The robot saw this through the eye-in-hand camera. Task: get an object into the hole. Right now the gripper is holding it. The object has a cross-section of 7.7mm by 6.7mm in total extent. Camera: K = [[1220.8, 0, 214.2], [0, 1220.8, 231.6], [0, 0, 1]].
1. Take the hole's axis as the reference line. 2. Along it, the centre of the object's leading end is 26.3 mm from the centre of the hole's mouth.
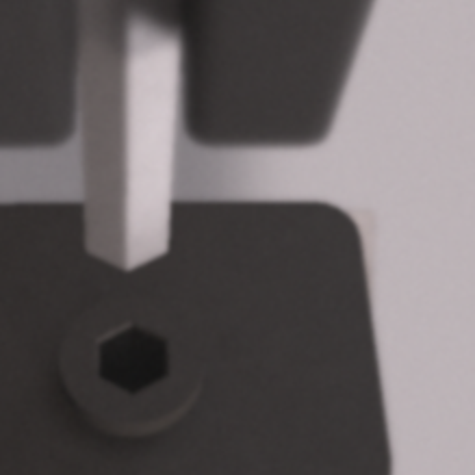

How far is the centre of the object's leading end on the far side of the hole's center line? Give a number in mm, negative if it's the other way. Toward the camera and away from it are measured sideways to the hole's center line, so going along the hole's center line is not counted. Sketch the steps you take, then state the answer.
Tip at [126, 235], hole at [132, 357]
Gap along the axis ≈ 26.3 mm
Pushed straight in, it lands at [128, 380]
Its miss has a component of 22.5 px toward the camera
Scale that way ≈ 8.65 px/mm
Offset = 22.5 / 8.65 = 2.6 mm
Final answer: -2.6
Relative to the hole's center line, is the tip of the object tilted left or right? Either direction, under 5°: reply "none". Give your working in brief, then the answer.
Tip at [126, 235]
20 mm back along its center line: [127, 73]
If it were straight, that would be at [124, 76]
The difference has a component of 3.5 px right
At about 14.13 px/mm, that's 3.5 / 14.13 = 0.2 mm
Its tail end leans asin(0.2 / 20) = 1° that way, so its tip points left
Final answer: none
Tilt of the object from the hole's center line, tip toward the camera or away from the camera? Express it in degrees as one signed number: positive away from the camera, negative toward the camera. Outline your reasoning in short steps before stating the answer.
Tip at [126, 235]
20 mm back along its center line: [127, 73]
If it were straight, that would be at [124, 76]
The difference has a component of 3.3 px away from the camera
At about 10.6 px/mm, that's 3.3 / 10.6 = 0.3 mm
Its tail end leans asin(0.3 / 20) = 1° that way, so its tip points toward the camera
Final answer: -1
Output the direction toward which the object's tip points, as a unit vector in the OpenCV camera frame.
[-0.06, 0.58, 0.81]
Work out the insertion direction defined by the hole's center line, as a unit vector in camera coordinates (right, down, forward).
[-0.05, 0.57, 0.82]
